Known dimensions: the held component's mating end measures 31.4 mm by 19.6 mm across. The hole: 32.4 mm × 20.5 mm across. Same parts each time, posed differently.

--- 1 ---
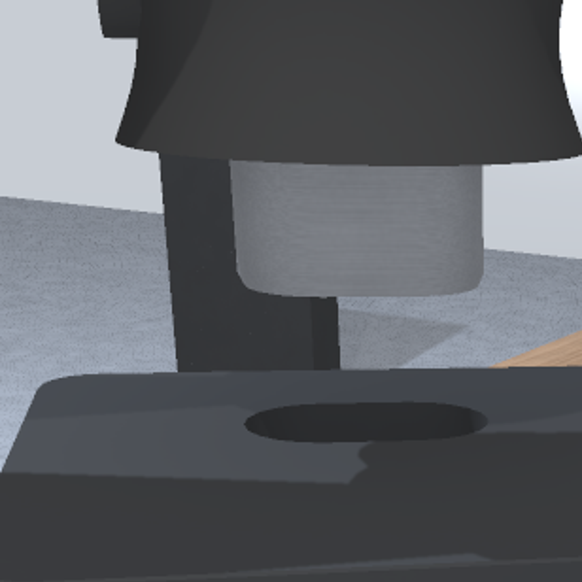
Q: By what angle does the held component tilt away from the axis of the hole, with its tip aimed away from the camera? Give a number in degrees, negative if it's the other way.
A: 0
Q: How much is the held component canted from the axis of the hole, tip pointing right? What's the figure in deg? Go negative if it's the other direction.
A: 0
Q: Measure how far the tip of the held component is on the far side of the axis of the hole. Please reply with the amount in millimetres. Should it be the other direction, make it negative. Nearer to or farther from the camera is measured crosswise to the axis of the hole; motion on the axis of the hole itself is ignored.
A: 0.0
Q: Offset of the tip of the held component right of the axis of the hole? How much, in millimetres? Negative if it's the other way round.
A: 0.0
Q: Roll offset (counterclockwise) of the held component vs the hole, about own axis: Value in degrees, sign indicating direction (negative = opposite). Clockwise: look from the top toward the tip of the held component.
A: 0
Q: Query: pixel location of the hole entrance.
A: (368, 421)

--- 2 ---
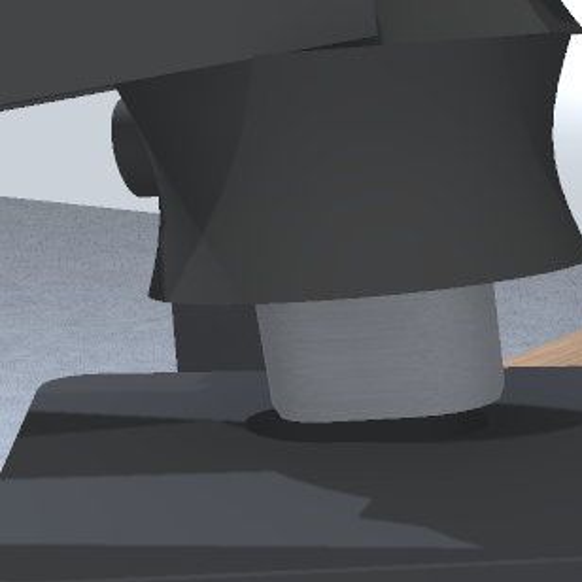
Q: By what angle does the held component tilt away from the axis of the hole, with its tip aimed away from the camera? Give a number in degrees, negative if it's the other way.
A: -3
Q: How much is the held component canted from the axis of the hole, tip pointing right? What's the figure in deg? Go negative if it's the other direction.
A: 6
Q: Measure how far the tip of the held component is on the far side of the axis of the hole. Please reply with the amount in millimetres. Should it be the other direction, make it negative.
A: 0.2
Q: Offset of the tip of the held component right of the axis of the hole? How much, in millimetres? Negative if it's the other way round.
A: 3.1
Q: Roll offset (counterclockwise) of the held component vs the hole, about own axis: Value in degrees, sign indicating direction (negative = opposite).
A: -20
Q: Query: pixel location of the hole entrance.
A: (368, 421)

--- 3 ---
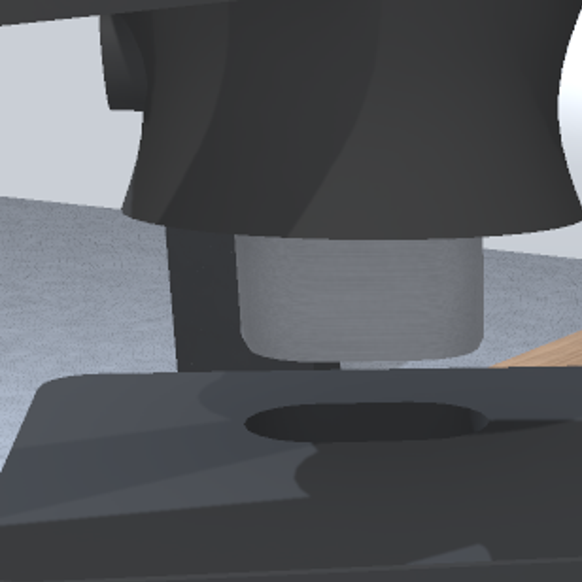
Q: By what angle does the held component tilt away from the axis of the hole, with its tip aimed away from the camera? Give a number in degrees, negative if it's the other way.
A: 0
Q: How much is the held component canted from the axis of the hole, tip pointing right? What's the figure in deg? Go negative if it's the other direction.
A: 0
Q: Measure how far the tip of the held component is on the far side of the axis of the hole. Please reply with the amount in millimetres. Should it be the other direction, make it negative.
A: -0.1
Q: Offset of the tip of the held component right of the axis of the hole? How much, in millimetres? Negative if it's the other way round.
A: 0.0
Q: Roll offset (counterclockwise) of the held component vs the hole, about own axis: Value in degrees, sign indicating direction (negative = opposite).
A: 0
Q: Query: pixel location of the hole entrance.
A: (368, 421)

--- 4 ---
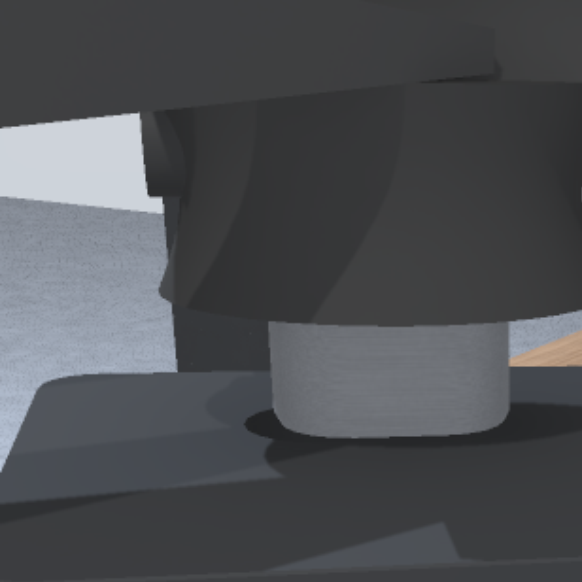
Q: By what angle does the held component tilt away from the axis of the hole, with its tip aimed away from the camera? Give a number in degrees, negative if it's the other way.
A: 0
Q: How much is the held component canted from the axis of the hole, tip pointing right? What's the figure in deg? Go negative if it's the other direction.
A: 0
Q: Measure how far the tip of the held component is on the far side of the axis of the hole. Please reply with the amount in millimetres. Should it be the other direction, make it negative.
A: 0.8
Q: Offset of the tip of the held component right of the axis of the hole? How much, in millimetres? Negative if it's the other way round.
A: 3.4
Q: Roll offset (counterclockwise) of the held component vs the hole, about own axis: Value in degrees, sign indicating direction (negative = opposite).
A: 1
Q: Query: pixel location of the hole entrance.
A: (368, 421)

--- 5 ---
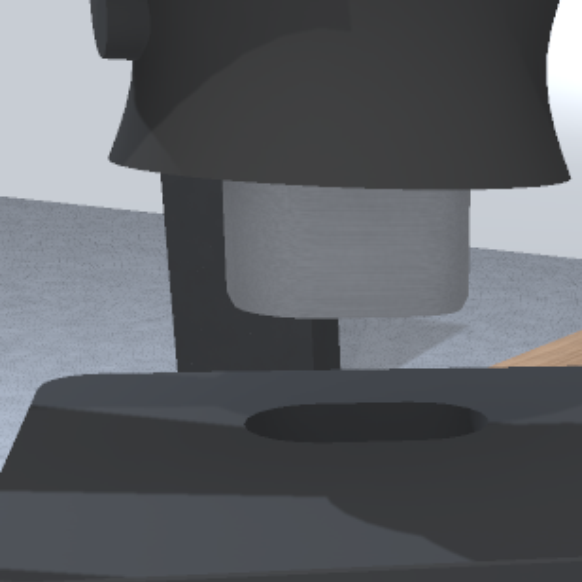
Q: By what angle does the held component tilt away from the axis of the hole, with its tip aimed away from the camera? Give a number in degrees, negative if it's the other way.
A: -1
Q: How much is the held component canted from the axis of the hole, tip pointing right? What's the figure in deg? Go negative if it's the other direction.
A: -2
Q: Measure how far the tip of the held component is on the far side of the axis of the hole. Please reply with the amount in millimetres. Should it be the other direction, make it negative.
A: 1.1
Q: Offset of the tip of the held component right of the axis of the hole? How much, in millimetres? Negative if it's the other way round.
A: -1.7
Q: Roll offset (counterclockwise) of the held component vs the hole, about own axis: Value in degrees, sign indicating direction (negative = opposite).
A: 12
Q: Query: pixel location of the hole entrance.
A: (368, 421)

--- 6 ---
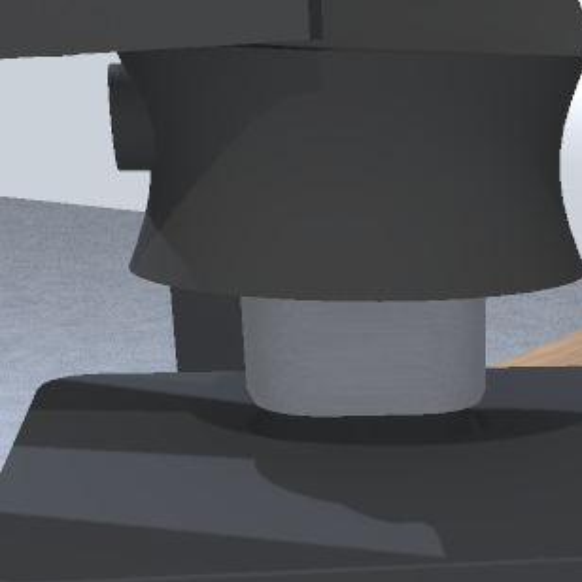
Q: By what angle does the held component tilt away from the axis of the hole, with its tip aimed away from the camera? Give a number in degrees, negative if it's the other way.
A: 0
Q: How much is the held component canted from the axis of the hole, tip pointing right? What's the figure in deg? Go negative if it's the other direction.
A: 0
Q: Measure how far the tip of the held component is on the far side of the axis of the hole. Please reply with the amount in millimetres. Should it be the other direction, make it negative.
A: 0.0
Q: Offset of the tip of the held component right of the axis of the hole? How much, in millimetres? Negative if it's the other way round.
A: 0.2
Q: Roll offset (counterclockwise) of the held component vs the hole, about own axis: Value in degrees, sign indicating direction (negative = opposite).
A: 0
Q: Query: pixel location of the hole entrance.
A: (368, 421)

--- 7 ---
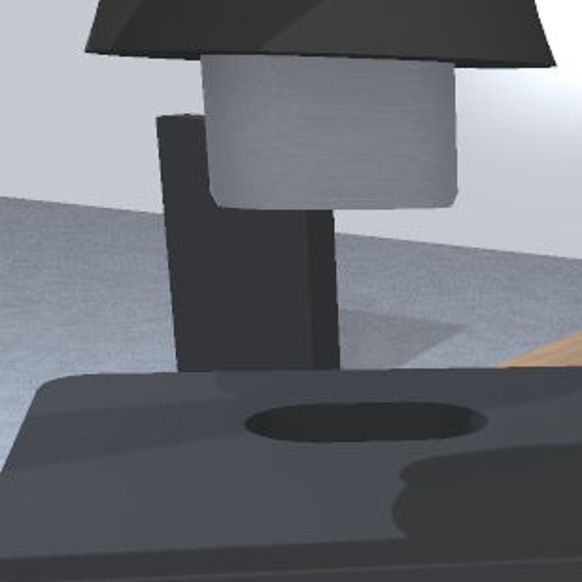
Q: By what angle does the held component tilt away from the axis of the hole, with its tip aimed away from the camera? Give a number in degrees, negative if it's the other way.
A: -4
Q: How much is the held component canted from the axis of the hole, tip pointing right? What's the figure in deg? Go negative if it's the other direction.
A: 0
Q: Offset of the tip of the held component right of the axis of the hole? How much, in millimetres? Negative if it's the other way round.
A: -2.8
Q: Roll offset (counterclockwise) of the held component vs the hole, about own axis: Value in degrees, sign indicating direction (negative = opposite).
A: 17
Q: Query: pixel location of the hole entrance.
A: (368, 421)

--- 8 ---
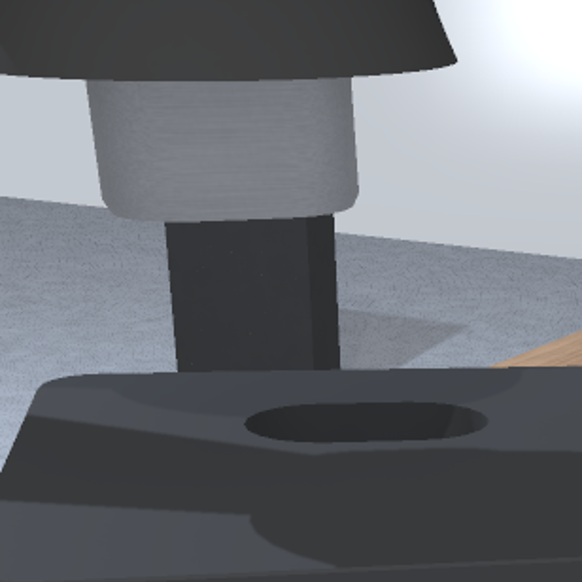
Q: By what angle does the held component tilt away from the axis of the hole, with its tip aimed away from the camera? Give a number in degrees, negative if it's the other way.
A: 2
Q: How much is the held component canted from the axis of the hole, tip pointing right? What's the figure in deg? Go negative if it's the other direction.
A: 2
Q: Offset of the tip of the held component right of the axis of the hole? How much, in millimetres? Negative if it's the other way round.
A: -15.6
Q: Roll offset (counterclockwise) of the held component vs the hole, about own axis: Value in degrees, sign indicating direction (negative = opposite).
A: 4
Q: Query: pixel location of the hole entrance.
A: (368, 421)
